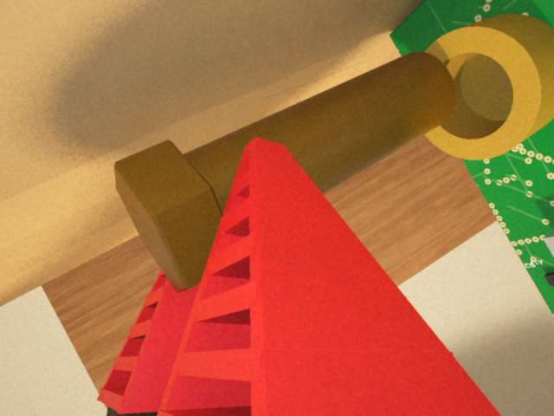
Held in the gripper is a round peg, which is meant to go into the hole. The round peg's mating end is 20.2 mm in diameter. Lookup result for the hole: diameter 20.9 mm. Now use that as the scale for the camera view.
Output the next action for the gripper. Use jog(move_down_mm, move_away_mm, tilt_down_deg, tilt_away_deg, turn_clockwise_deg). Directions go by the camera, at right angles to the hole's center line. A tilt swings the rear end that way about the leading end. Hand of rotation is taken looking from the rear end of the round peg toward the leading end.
jog(6.5, -9.4, -2, -4, 0)
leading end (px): [419, 92]
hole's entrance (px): [467, 97]
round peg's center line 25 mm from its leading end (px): [351, 127]
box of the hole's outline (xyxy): [428, 52, 513, 139]
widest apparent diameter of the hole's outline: 87 px
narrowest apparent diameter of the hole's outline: 84 px
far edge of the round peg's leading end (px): [393, 105]
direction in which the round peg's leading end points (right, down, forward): [0.79, -0.45, 0.42]
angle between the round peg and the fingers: 55°
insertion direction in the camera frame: [0.77, -0.41, 0.49]
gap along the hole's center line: 2.6 mm
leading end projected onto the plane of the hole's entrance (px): [425, 89]
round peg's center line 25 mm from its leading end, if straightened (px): [354, 121]
